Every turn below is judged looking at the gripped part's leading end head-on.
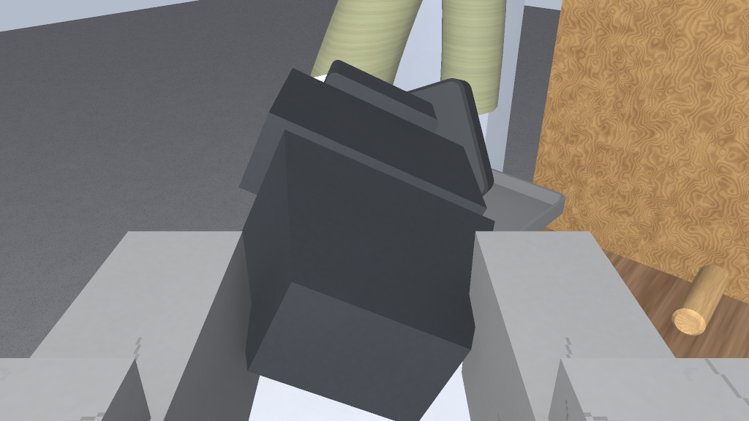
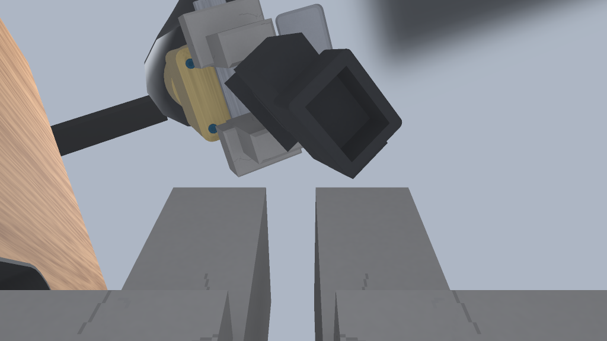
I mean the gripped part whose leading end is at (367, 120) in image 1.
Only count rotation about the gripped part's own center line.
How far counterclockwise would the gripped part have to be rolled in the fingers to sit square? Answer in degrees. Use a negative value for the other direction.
-25
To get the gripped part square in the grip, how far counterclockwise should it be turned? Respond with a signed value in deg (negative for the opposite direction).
-25
